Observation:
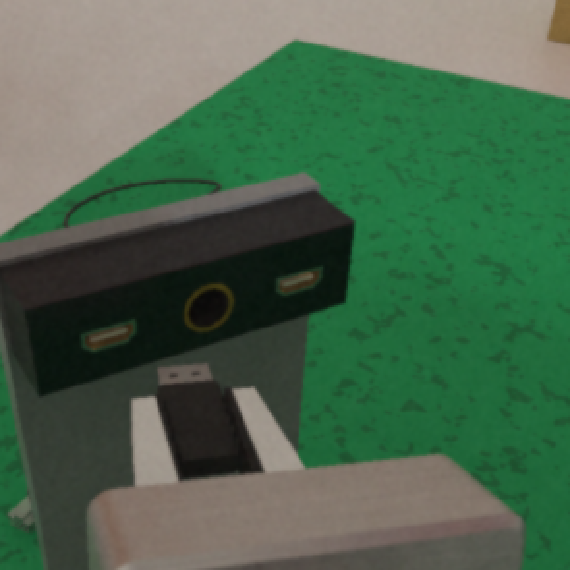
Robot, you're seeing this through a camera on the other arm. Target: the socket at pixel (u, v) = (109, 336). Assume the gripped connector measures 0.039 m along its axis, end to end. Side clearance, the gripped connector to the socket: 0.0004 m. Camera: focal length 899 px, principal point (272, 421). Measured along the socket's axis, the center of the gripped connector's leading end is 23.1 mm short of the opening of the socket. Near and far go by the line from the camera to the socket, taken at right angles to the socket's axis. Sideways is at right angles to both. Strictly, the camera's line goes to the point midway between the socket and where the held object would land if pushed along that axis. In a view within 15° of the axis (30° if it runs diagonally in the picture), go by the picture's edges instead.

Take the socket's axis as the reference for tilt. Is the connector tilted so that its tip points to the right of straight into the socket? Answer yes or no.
yes
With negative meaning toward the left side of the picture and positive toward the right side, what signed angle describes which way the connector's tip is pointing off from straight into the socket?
+14°
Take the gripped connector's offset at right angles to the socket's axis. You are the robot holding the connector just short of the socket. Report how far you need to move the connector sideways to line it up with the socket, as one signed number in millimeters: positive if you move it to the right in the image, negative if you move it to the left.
-10.3 mm
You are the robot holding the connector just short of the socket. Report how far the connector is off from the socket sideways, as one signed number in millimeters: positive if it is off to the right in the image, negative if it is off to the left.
+10.3 mm
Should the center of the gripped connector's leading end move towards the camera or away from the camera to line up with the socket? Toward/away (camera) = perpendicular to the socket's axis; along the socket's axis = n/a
Towards
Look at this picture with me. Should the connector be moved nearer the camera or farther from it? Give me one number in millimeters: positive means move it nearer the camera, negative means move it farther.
+6.0 mm
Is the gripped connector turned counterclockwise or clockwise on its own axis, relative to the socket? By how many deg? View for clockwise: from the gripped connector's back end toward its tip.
Clockwise, 3°
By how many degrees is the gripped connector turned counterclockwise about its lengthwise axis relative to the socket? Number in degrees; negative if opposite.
-3
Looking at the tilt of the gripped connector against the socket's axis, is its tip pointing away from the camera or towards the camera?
Away
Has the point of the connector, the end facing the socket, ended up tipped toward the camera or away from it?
Away from it
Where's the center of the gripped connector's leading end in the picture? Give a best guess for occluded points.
(181, 371)
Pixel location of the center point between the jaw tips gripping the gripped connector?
(192, 407)
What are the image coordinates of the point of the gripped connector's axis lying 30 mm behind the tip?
(202, 443)
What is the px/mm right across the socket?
3.5
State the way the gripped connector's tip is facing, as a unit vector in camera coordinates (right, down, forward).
[-0.25, -0.66, 0.71]
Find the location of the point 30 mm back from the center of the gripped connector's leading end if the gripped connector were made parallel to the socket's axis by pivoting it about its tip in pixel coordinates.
(233, 435)
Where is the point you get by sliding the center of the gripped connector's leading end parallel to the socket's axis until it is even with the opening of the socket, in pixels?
(147, 328)
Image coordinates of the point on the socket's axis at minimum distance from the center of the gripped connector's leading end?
(142, 381)
